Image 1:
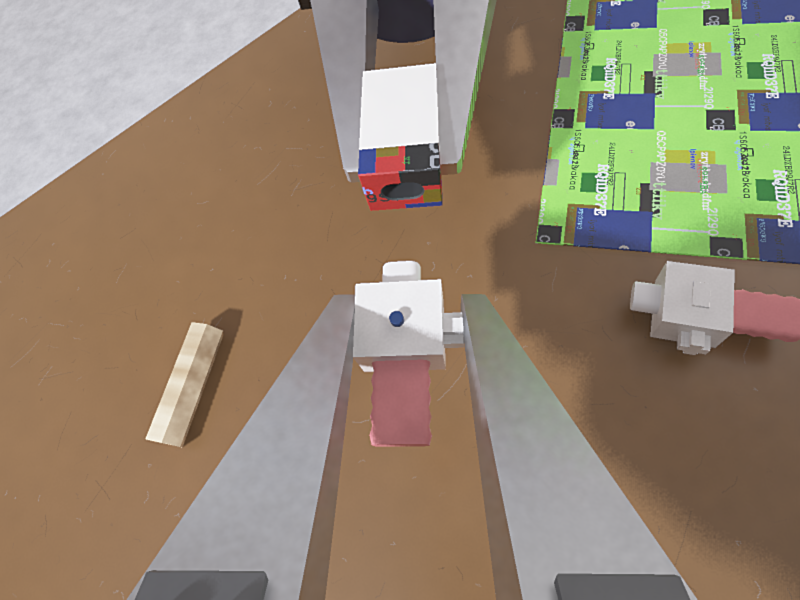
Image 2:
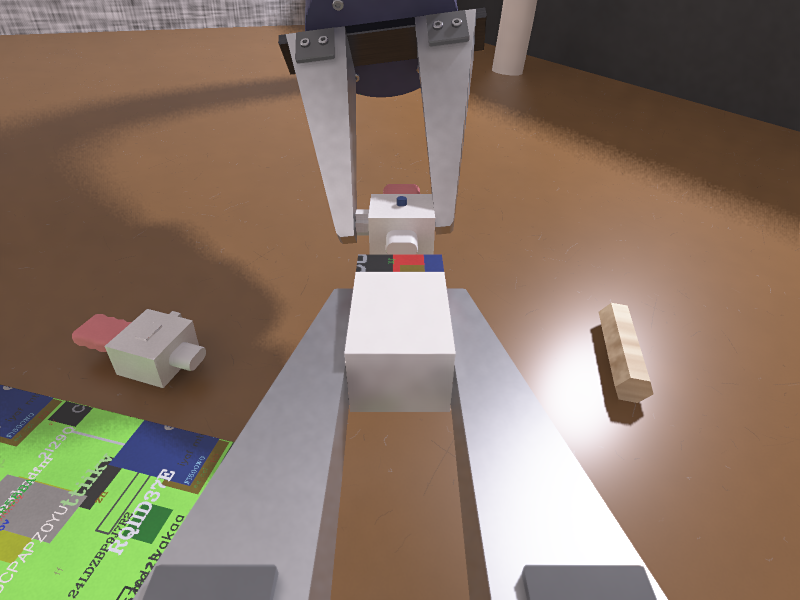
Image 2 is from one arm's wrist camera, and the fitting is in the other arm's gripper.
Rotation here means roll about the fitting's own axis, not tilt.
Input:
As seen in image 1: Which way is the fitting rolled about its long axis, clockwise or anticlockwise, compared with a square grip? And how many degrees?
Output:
anticlockwise, 6.6°

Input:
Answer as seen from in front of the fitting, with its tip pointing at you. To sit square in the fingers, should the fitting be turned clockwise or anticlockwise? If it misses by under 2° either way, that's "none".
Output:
anticlockwise

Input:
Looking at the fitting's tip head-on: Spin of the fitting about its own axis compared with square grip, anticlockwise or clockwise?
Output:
clockwise

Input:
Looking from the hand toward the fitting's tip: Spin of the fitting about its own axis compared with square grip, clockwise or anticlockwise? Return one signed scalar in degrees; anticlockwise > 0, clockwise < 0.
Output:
6.6
